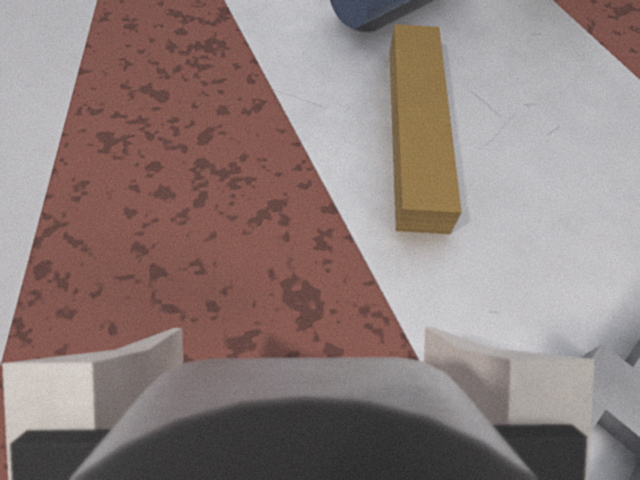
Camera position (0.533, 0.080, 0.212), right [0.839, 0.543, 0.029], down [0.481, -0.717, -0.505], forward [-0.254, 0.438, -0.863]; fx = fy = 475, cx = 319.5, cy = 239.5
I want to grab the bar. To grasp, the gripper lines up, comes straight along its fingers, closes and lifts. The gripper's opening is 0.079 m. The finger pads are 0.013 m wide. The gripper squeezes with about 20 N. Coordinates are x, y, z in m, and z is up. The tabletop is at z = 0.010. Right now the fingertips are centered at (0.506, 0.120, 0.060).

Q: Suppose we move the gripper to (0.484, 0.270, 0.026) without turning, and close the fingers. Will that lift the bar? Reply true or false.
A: true

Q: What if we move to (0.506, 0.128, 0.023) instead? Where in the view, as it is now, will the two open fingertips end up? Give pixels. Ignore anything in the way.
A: (216, 360) and (412, 358)

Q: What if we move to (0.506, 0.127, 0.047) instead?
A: (203, 343) and (424, 341)

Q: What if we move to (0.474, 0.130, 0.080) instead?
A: (111, 247) and (361, 247)

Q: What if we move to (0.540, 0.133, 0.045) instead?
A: (291, 384) and (516, 382)

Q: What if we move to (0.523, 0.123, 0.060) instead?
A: (229, 369) and (475, 367)

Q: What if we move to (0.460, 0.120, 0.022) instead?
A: (118, 316) and (307, 315)

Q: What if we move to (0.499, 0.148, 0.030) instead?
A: (230, 305) and (421, 305)
